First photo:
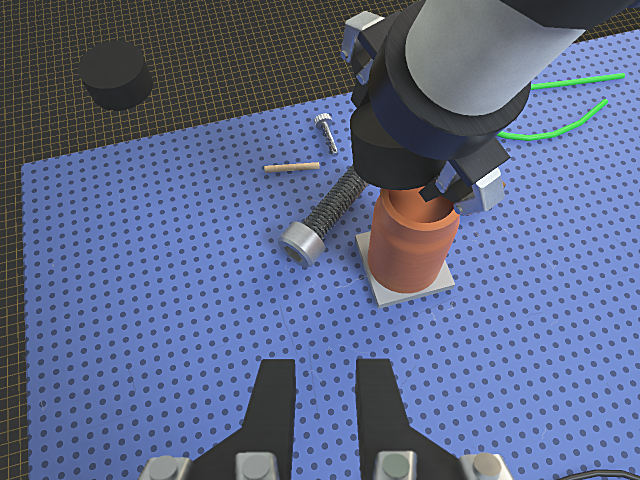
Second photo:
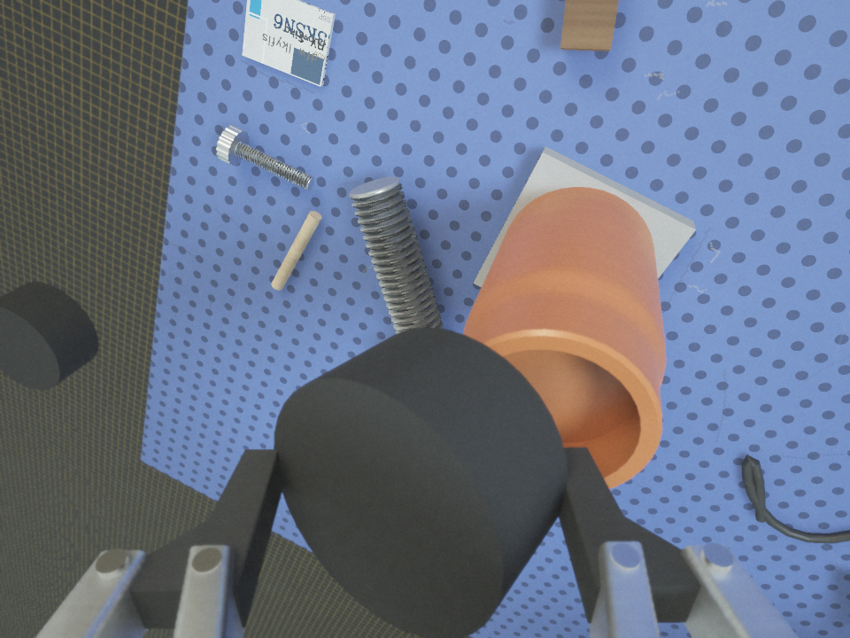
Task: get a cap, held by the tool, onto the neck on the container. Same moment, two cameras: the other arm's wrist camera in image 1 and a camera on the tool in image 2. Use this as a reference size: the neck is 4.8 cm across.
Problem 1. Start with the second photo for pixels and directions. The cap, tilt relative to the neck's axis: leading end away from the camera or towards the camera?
Away

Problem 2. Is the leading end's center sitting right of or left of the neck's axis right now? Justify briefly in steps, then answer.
Leading end at (452,441), neck at (547,422)
Gap along the axis ≈ 10.8 mm
Pushed straight on, it lands at (463,410)
Its miss has a component of 84.5 px left
Scale that way ≈ 4.4 px/mm
Offset = 84.5 / 4.4 = 19.2 mm
=> Left

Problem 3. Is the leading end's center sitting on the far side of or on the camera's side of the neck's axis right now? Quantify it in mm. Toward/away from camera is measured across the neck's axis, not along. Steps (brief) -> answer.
The second photo: leading end at (452,441), neck at (547,422)
The first photo: leading end at (400,160), neck at (422,192)
Let g be the gap along the axis, d the offset away from the second photo's camera, and s the offset to the right in the second photo
s ≈ -19.2 mm
In the second photo it looks 8.2 mm out along the axis: 0.65 g + 0.75 d + 0.08 s = 8.2
In the first photo it looks 14.3 mm out along the axis: 0.55 g - 0.63 d - 0.56 s = 14.3
Solving: g = 10.7 mm, d = 3.7 mm
=> 3.7 mm to the far side
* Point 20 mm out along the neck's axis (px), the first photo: (428,173)
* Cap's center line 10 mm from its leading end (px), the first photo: (400,145)
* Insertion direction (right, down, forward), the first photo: [0.00, 0.46, 0.89]
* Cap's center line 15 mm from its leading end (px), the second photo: (411,477)
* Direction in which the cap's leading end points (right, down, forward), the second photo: [0.57, -0.32, 0.75]
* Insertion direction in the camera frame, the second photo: [0.29, -0.50, 0.82]
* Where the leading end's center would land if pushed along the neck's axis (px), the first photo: (398,171)

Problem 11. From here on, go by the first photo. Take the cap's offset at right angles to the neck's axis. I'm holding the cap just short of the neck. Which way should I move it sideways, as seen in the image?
Right.

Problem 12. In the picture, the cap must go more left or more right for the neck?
More right

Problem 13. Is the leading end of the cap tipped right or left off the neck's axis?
Right

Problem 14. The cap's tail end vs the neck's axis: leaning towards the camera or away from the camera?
Away
